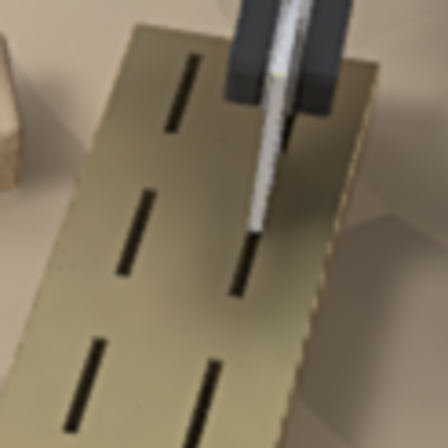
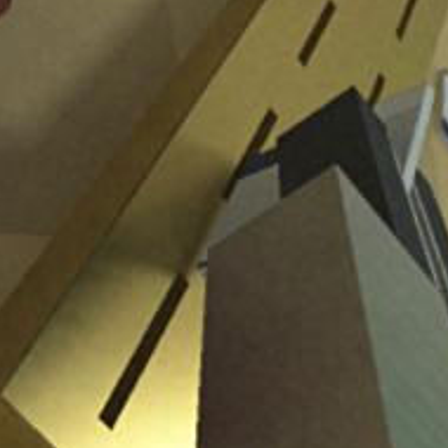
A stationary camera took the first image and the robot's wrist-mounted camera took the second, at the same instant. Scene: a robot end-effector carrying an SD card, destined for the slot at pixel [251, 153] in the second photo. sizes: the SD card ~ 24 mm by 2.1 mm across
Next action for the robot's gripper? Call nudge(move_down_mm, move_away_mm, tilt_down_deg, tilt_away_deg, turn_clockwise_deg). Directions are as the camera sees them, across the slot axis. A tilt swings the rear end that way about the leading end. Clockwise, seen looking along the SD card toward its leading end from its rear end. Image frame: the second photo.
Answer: nudge(-7.1, 14.0, 0, 1, 3)
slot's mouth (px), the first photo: (248, 252)
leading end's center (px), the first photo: (263, 188)
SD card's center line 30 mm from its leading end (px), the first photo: (287, 43)
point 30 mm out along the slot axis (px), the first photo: (271, 108)
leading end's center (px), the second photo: (227, 215)
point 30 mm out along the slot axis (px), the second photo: (414, 82)
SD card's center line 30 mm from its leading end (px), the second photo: (404, 145)
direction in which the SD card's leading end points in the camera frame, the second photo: [-0.77, 0.33, 0.54]
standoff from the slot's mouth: 1.6 mm
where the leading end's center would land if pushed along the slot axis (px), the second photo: (219, 218)
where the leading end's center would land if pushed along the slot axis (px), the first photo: (262, 196)
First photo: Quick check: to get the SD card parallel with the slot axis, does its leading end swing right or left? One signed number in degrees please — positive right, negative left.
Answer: 0.3
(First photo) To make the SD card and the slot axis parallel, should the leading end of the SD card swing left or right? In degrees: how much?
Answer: right, 0.3 degrees
